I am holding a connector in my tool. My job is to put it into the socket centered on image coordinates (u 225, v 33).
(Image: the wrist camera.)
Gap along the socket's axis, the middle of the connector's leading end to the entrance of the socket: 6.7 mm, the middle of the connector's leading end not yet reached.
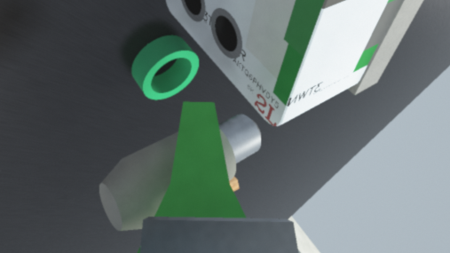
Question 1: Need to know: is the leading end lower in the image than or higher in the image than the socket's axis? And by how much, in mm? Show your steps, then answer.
Leading end at (250, 130), socket at (225, 33)
Gap along the axis ≈ 6.7 mm
Pushed straight in, it lands at (268, 121)
Its miss has a component of 97.5 px down in the image
Scale that way ≈ 3.28 px/mm
Offset = 97.5 / 3.28 = 29.7 mm
Answer: 29.7 mm lower

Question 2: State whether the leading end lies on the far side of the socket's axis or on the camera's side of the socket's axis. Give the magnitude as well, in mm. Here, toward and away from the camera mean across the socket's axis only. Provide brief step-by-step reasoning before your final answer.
Leading end at (250, 130), socket at (225, 33)
Gap along the axis ≈ 6.7 mm
Pushed straight in, it lands at (268, 121)
Its miss has a component of 1.3 px towards the camera
Scale that way ≈ 1.66 px/mm
Offset = 1.3 / 1.66 = 0.8 mm
Answer: 0.8 mm to the camera's side

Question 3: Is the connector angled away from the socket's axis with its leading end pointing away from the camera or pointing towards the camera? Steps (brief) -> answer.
Leading end at (250, 130)
30 mm back along its center line: (166, 176)
If it were straight, that would be at (161, 178)
The difference has a component of 4.5 px towards the camera
At about 1.12 px/mm, that's 4.5 / 1.12 = 4.0 mm
Its back end leans asin(4.0 / 30) = 8° that way, so its leading end points away from the camera
Answer: away

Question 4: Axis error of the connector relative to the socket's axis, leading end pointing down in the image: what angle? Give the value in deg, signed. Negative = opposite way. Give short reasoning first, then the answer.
Leading end at (250, 130)
30 mm back along its center line: (166, 176)
If it were straight, that would be at (161, 178)
The difference has a component of 1.3 px up in the image
At about 4.02 px/mm, that's 1.3 / 4.02 = 0.3 mm
Its back end leans asin(0.3 / 30) = 1° that way, so its leading end points down in the image
Answer: 1

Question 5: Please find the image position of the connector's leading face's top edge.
(245, 117)

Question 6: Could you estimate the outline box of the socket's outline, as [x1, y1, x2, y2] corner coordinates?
[214, 15, 237, 51]

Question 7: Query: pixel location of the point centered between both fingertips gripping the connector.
(196, 136)

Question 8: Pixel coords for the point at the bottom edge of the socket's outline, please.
(233, 50)

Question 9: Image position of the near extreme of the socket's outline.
(234, 27)

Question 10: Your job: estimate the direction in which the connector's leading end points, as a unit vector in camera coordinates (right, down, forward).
[0.79, -0.24, 0.56]

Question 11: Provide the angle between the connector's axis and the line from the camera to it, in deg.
54

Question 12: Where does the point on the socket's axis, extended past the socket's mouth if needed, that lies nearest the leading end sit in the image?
(208, 40)
